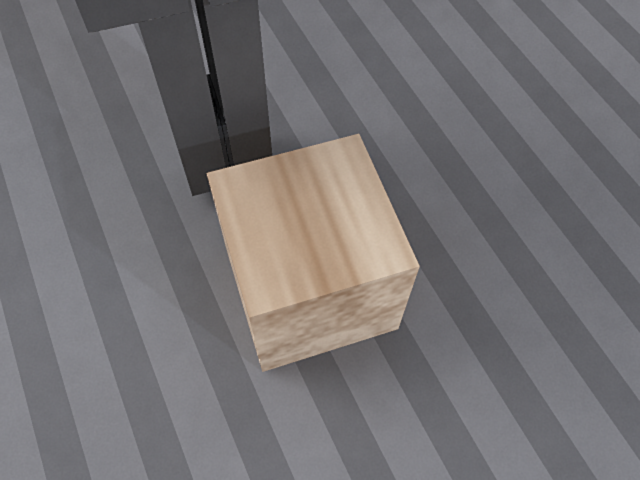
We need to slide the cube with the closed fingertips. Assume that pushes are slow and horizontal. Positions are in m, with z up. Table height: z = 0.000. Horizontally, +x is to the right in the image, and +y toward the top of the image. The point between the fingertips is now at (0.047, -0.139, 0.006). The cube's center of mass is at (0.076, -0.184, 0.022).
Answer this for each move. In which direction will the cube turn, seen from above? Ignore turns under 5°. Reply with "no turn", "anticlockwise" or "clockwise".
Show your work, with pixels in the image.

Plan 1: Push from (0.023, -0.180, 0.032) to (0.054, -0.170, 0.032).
Center of mass: (309, 256)
Path: (121, 227) to (232, 197)
Looking along the push, its line passes 0.020 m left of the center of mass.
Pushing on the left turns it clockwise.
Answer: clockwise
